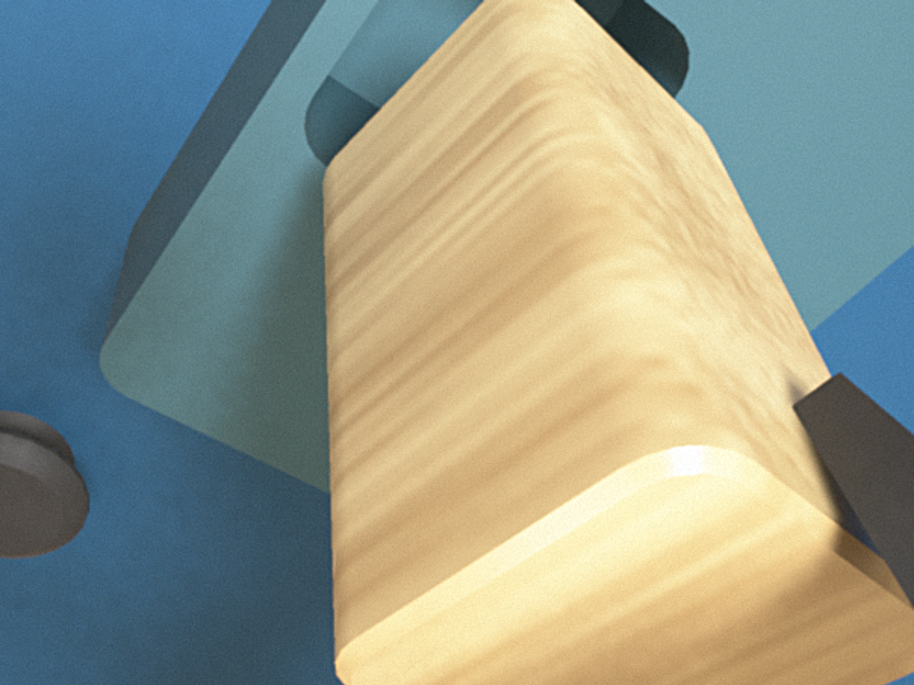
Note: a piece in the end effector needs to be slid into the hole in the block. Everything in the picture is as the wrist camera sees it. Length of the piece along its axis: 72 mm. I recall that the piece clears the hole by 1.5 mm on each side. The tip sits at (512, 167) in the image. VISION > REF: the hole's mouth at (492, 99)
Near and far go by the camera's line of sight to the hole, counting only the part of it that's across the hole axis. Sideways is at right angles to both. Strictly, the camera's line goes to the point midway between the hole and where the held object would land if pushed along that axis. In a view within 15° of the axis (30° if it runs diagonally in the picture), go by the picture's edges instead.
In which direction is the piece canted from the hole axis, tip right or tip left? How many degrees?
right, 2 degrees

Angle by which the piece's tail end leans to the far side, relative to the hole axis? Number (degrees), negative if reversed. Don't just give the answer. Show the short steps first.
If it were straight, the piece would be seen about 28° from end-on
It's seen about 33° from end-on
Its tail end leans 33 - 28 = 5° to the far side, so its tip points to the near side
So: +5

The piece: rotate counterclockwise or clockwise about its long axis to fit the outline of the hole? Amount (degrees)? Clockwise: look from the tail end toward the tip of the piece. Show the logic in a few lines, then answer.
Across its tip, its midline runs from (416, 255) to (625, 65)
Matched to the hole, that would run from (426, 262) to (614, 55)
So it's rolled about 6° clockwise
So: counterclockwise, 6 degrees

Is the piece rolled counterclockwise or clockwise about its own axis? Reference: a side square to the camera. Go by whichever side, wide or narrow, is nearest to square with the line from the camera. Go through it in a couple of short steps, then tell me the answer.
Across its tip, its midline runs from (416, 255) to (625, 65)
Square to the camera, that would run from (380, 209) to (654, 123)
So it's rolled about 30° counterclockwise
So: counterclockwise

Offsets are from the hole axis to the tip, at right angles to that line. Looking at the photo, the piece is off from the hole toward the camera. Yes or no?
No

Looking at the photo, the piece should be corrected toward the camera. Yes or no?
Yes
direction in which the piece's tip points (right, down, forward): [0.00, -0.73, 0.68]
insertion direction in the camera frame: [0.00, -0.67, 0.75]
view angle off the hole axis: 25 degrees
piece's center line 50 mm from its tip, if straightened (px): (595, 422)
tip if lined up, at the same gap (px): (507, 142)
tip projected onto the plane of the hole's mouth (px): (498, 122)
